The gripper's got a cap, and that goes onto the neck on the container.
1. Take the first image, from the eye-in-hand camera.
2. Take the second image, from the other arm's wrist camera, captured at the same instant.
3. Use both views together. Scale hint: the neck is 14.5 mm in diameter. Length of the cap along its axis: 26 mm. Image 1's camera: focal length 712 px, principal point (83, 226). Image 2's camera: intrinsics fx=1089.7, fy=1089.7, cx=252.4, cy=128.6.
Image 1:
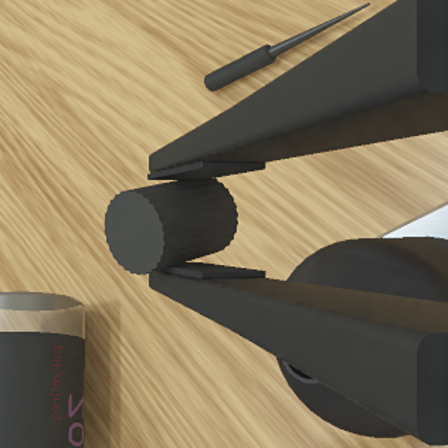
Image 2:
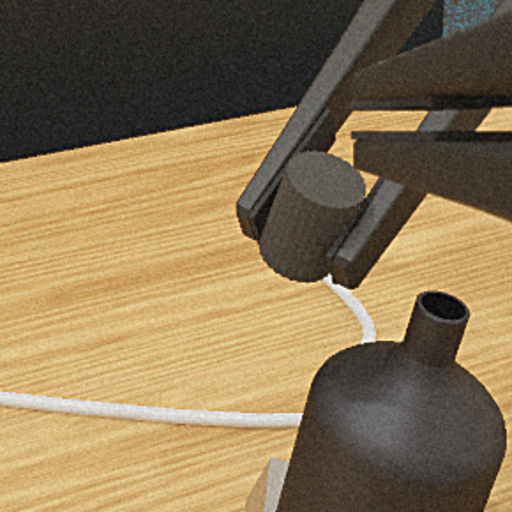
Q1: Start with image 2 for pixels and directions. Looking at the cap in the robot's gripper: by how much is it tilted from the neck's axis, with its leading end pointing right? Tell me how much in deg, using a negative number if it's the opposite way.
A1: -7

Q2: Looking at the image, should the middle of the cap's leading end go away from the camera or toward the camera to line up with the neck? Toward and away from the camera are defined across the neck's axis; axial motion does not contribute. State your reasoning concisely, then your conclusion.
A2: Image 2: leading end at (296, 253), neck at (443, 306)
Image 1: leading end at (206, 214), neck at (307, 354)
Let g be the gap along the axis, d the offset away from image 2's camera, and s the offset to the right in image 2
s ≈ -39.5 mm
In image 2 it looks 0.2 mm out along the axis: 0.85 g + 0.52 d + 0.04 s = 0.2
In image 1 it looks 11.4 mm out along the axis: 0.45 g - 0.89 d + 0.05 s = 11.4
Solving: g = 8.6 mm, d = -10.7 mm
Answer: away

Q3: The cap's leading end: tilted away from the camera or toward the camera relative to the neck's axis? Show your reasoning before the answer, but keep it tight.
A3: If it were straight, the cap would be seen about 59° from end-on
It's seen about 47° from end-on
Its tail end leans 59 - 47 = 12° toward the camera, so its leading end points away from the camera
Answer: away

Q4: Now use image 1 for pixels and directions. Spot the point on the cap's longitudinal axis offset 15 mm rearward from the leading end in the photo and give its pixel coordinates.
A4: (165, 224)

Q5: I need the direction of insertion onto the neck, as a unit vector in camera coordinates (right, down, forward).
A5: [0.67, 0.00, 0.74]

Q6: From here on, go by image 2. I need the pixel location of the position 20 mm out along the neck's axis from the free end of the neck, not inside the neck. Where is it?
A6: (464, 241)

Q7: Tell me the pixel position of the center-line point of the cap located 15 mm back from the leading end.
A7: (313, 211)

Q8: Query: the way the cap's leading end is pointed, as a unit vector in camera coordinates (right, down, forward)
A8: [-0.26, 0.75, 0.61]

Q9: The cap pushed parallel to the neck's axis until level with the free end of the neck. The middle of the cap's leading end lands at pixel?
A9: (289, 281)

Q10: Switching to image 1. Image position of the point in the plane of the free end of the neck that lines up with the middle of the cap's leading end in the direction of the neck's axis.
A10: (224, 214)
